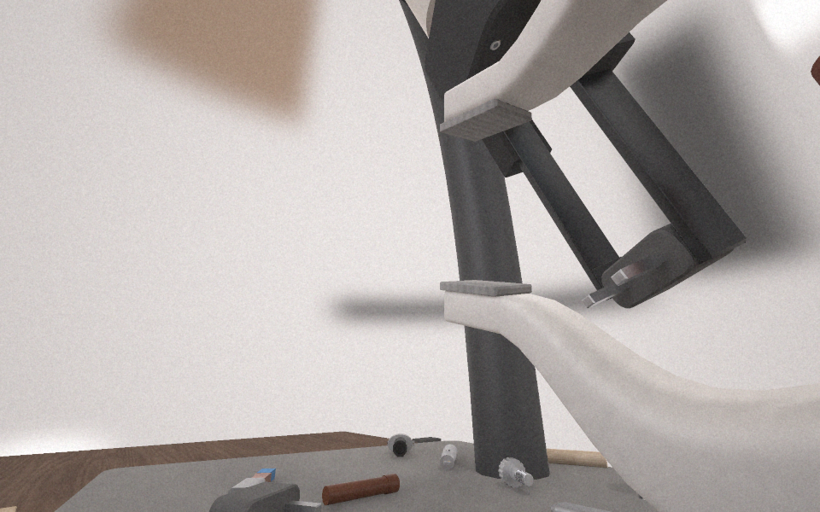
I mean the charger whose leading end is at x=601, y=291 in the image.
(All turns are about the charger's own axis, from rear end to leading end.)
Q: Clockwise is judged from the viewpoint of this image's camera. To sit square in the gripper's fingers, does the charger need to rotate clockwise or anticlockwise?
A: clockwise

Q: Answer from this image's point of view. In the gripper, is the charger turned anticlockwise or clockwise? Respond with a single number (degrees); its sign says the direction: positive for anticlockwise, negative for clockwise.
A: 9
